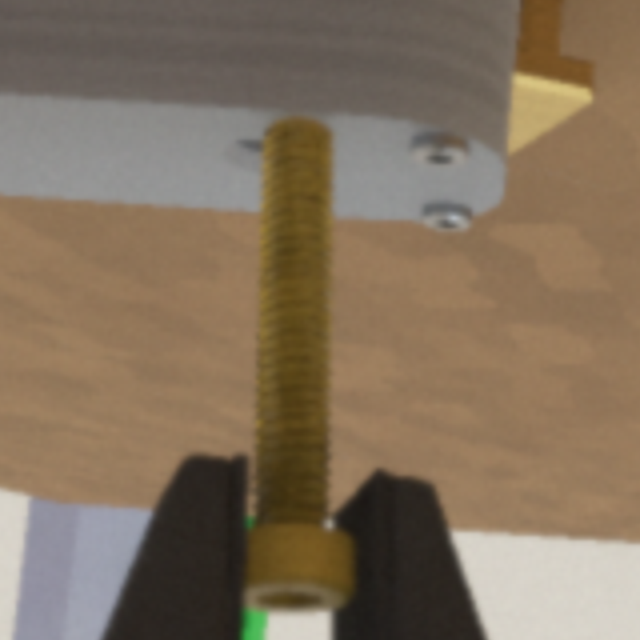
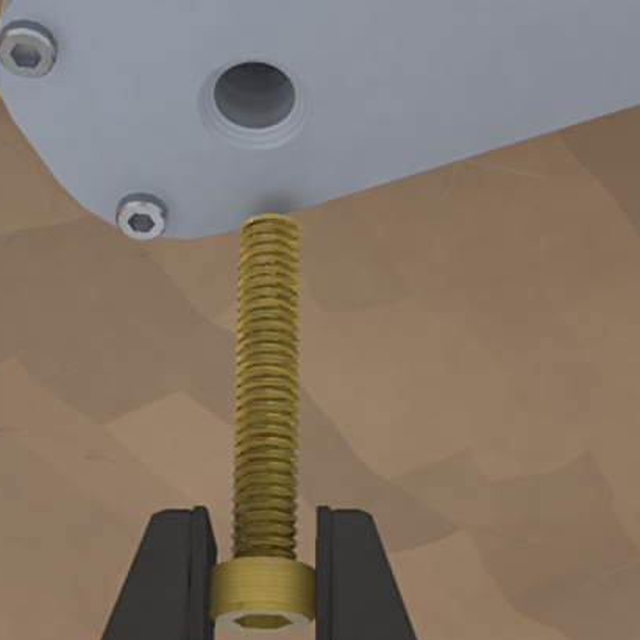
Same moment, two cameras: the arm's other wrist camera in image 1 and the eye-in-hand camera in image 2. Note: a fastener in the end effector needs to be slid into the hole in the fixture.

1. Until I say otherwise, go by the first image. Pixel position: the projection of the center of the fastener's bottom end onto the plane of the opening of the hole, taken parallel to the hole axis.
(300, 113)
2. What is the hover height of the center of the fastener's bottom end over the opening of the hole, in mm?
2
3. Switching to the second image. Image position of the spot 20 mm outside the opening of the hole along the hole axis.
(249, 264)
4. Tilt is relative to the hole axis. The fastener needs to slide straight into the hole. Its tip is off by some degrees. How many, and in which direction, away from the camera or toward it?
15 degrees, toward the camera.
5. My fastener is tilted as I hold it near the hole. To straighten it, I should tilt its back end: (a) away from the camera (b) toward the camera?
b
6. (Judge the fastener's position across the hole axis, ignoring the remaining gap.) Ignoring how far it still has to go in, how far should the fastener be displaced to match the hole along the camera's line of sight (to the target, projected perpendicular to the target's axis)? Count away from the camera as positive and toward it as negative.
-13 mm
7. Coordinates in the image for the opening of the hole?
(254, 106)
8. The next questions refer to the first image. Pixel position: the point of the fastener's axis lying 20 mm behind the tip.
(294, 357)
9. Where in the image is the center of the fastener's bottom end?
(298, 134)
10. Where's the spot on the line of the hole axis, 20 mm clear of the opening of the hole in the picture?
(252, 375)
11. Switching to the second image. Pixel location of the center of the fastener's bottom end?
(270, 228)
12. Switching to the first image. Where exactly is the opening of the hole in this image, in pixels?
(274, 157)
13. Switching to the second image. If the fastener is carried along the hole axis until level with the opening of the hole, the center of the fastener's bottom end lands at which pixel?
(270, 215)
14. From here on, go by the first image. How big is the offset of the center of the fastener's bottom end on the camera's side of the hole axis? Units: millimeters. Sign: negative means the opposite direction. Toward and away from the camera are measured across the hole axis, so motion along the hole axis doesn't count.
13
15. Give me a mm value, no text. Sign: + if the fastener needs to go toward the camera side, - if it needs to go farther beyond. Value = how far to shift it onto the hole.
-13
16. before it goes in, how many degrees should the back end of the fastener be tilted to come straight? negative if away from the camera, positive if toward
-14°
